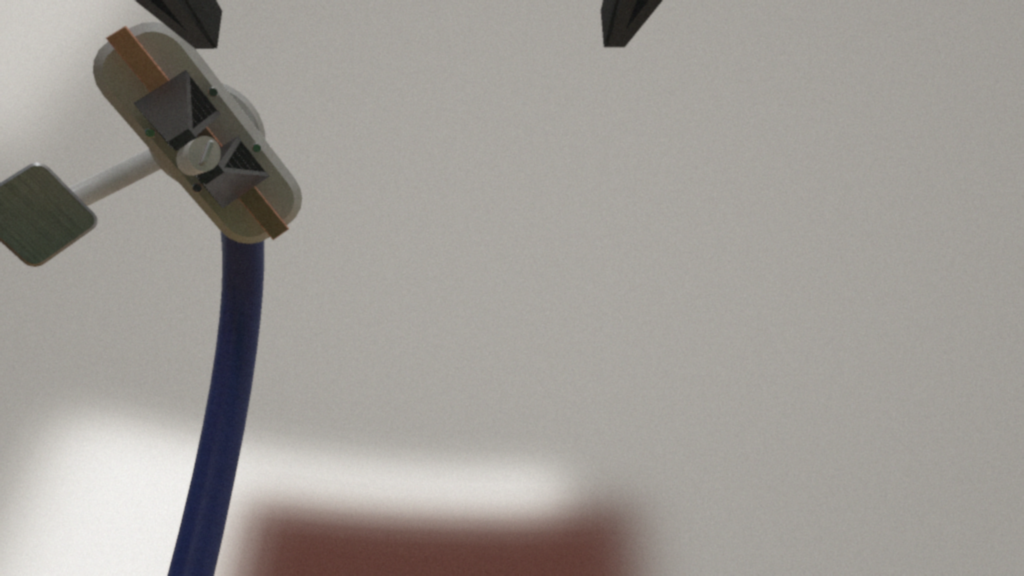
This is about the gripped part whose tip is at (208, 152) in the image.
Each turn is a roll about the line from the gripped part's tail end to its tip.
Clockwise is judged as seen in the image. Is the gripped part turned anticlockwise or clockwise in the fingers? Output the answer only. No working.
Anticlockwise
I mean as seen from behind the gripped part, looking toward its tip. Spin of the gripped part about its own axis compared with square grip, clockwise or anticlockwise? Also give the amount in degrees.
Clockwise, 31.3°
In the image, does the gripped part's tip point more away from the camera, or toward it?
Toward
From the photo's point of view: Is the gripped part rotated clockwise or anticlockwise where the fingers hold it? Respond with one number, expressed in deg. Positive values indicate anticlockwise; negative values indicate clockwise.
31.3
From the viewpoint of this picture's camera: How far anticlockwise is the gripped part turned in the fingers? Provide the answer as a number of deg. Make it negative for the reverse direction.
31.3
